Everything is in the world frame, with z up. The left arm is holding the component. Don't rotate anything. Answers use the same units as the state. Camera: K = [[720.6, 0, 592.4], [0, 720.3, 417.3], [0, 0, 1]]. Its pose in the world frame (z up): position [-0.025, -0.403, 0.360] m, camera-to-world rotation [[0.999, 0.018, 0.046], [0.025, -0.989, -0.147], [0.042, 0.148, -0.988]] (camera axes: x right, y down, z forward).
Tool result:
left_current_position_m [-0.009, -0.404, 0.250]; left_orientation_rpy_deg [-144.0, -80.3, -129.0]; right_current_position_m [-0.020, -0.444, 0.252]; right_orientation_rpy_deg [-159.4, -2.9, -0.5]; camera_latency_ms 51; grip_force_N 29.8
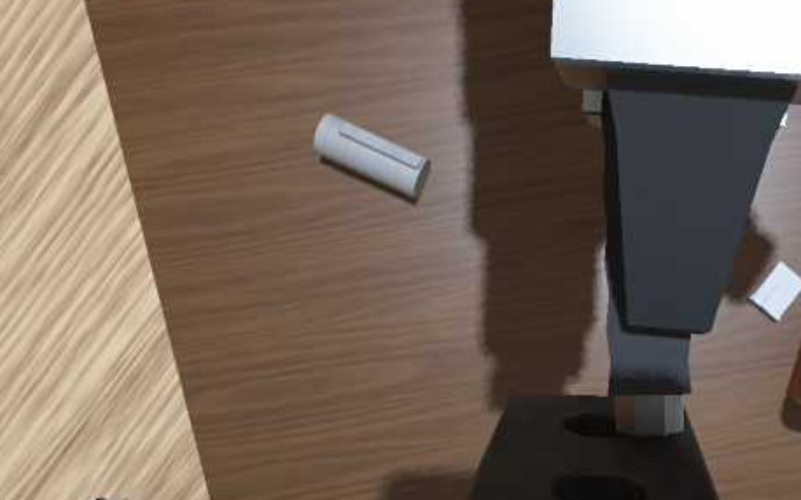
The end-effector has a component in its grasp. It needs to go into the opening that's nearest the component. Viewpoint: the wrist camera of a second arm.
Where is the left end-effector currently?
[-0.009, -0.404, 0.250]

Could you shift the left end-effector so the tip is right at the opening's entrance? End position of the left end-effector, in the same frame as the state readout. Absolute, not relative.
[-0.016, -0.404, 0.244]
